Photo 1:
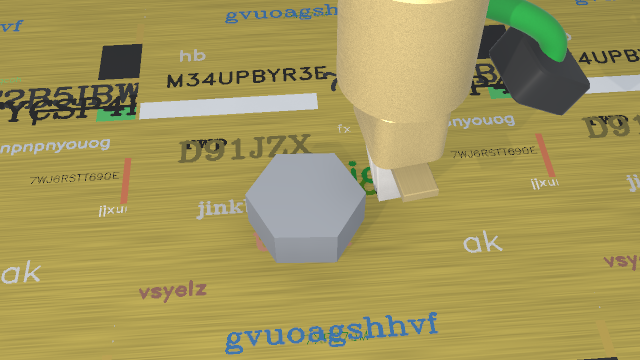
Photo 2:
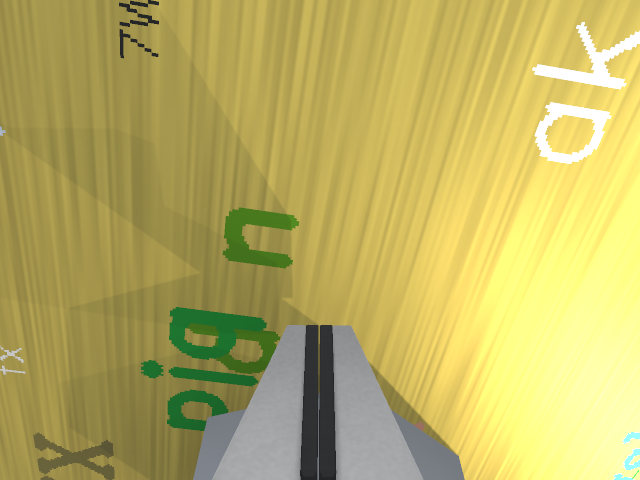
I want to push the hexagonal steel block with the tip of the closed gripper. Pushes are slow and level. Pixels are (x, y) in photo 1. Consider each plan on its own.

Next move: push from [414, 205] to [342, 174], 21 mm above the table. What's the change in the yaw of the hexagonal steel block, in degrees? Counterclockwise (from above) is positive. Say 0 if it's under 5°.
21

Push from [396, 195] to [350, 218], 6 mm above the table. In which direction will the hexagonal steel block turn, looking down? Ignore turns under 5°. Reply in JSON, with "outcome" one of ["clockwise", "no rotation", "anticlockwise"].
{"outcome": "clockwise"}

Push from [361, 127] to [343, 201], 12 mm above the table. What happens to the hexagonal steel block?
It slides, and turns clockwise by about 20° (seen from above).

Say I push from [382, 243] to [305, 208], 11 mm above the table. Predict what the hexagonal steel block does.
It slides along with almost no turn.

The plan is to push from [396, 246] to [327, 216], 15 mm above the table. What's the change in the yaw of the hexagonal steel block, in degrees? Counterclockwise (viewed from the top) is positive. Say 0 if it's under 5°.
0
